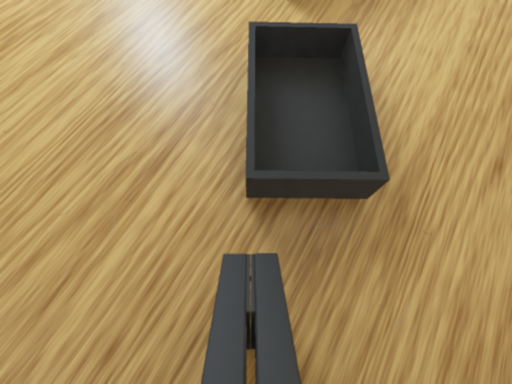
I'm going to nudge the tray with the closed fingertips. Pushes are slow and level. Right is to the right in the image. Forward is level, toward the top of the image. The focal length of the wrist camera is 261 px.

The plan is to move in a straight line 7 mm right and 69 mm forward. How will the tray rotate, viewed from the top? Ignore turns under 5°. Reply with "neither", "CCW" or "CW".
CW

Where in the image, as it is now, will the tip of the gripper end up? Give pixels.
(264, 135)

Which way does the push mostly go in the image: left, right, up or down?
up

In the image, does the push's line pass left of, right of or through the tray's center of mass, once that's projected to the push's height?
Left of it

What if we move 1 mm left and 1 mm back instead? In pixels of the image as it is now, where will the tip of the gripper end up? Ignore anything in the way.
(248, 276)
